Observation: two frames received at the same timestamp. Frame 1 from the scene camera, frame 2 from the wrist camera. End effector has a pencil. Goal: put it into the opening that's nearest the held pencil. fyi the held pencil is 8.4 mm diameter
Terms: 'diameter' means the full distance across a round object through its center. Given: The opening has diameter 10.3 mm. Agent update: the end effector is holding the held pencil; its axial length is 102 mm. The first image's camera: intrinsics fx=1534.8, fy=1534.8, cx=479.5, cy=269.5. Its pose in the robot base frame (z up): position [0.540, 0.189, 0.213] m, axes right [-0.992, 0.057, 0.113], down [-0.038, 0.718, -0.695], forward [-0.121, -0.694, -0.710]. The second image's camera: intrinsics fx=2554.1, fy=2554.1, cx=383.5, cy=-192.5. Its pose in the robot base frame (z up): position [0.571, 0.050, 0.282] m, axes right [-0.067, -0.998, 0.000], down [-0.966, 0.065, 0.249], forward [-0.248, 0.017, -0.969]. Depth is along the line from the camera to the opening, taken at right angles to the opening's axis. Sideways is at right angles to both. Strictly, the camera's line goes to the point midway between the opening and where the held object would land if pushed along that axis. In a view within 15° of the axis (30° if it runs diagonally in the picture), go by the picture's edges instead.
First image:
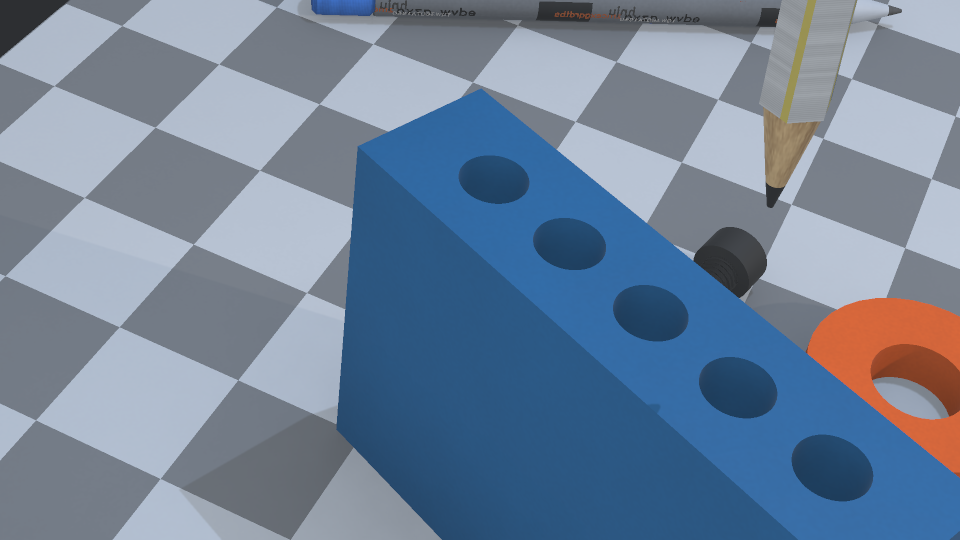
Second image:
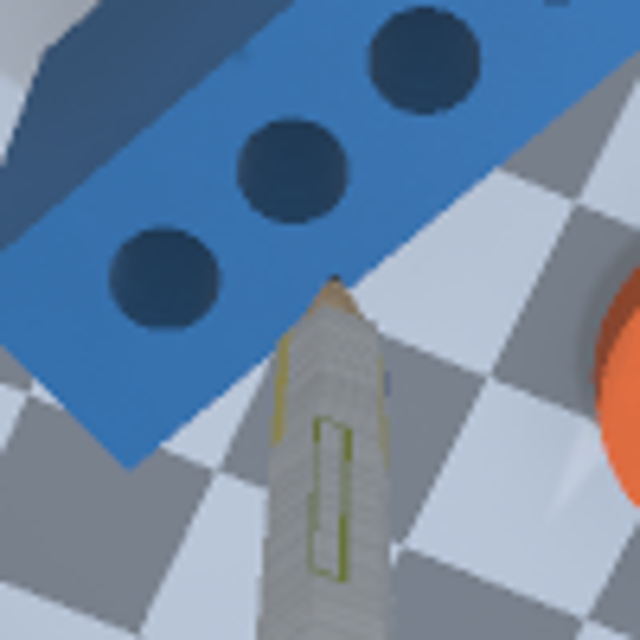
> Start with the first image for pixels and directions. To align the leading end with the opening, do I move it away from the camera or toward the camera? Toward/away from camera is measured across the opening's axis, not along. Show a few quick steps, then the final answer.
The first image: leading end at [770, 205], opening at [738, 387]
The second image: leading end at [334, 279], opening at [292, 171]
Let g be the gap along the axis, d the offset away from the first image's camera, and s the offset to the right in the first image
s ≈ -3.7 mm
In the first image it looks 21.4 mm out along the axis: 0.68 g + 0.73 d + 0.01 s = 21.4
In the second image it looks 4.1 mm across the axis (right is positive): 0.97 d - 0.26 s = 4.1
Solving: g = 28.1 mm, d = 3.2 mm
Final answer: Toward
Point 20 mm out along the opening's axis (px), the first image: [777, 280]
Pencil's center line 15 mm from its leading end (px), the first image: [794, 106]
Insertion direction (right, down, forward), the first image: [-0.11, 0.69, 0.71]
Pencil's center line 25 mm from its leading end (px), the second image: [331, 409]
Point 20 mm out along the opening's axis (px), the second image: [284, 264]
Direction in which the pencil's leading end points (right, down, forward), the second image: [-0.01, -0.18, 0.98]
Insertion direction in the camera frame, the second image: [0.00, -0.25, 0.97]
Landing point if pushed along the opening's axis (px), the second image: [340, 147]
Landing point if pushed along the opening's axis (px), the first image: [717, 360]
